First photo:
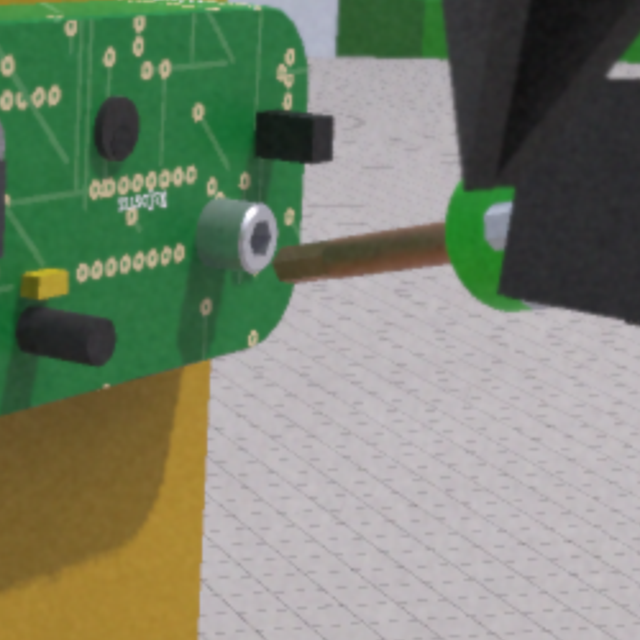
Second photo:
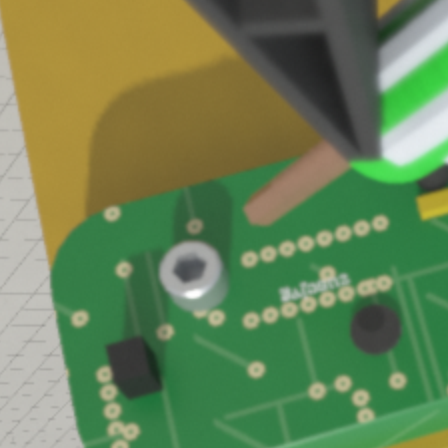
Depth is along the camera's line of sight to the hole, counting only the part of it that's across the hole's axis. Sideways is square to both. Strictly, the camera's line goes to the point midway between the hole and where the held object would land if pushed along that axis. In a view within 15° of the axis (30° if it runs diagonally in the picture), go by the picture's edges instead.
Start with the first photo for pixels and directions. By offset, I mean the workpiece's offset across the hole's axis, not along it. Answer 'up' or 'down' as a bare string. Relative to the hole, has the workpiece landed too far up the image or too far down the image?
down
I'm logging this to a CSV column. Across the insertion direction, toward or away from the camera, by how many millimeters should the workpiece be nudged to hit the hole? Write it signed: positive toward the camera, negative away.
-10
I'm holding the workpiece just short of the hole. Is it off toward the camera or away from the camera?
It's off toward the camera.
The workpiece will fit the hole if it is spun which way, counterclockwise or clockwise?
counterclockwise
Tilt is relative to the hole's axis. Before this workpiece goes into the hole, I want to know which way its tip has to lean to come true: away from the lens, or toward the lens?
Toward the lens
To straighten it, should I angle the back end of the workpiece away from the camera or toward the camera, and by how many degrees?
Away from the camera, 29 degrees
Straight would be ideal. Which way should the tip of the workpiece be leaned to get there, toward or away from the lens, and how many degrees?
Toward the lens, 29°
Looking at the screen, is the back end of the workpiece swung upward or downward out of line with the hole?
upward
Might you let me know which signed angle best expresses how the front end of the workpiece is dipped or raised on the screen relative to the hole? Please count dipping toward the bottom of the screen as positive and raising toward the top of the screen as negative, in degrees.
+9°
